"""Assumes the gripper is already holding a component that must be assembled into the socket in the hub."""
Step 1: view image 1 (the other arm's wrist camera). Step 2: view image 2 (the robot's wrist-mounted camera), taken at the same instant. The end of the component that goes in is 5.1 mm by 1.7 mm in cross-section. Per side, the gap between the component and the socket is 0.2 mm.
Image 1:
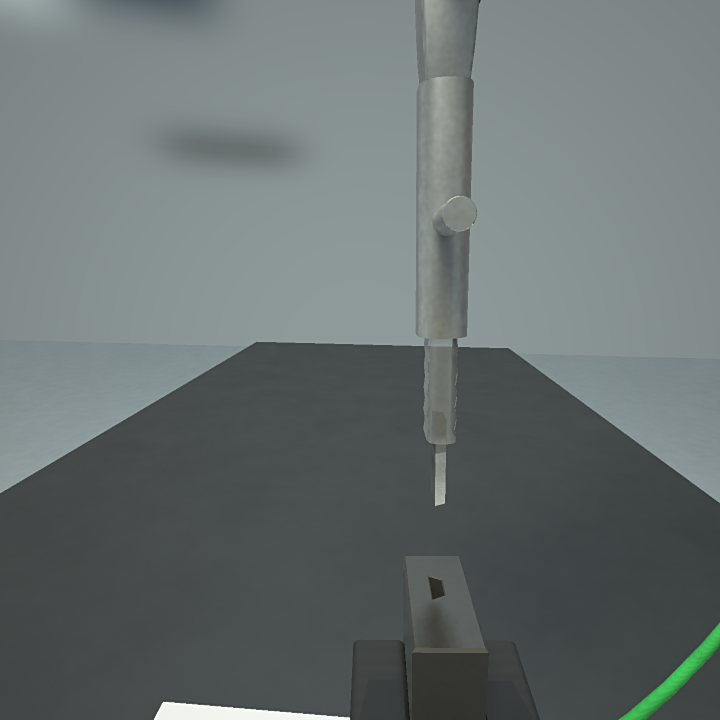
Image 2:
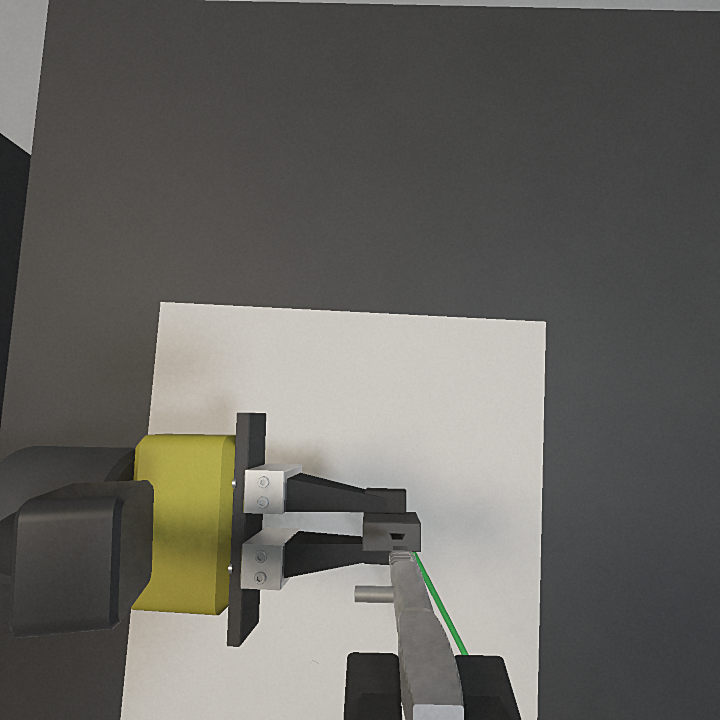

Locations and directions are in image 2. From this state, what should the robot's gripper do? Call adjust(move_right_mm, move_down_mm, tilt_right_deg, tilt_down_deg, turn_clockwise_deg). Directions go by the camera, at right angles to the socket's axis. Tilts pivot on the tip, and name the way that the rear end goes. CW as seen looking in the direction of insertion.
adjust(0.0, 0.0, 0, 0, 0)
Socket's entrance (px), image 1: (436, 586)
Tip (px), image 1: (438, 498)
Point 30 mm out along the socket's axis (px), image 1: (439, 418)
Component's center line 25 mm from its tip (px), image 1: (440, 346)
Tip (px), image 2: (400, 548)
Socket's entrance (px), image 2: (397, 536)
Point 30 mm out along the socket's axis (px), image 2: (402, 560)
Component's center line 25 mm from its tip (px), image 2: (405, 572)
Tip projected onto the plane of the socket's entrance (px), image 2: (397, 536)
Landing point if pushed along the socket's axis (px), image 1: (436, 586)
